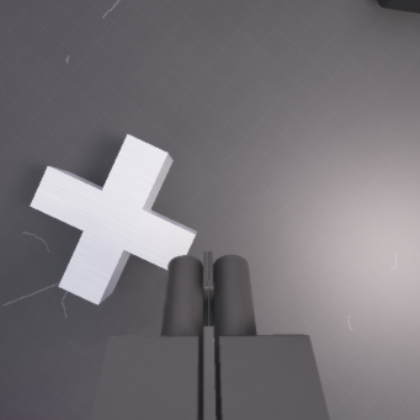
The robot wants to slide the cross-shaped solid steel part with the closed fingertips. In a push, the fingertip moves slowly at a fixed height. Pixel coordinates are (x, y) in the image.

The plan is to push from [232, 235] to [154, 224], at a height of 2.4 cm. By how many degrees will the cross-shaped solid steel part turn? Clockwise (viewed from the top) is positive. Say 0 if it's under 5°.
0

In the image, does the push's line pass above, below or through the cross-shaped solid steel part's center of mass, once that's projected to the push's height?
Through it

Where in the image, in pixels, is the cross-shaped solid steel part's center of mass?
[119, 219]

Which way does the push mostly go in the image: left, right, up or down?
left
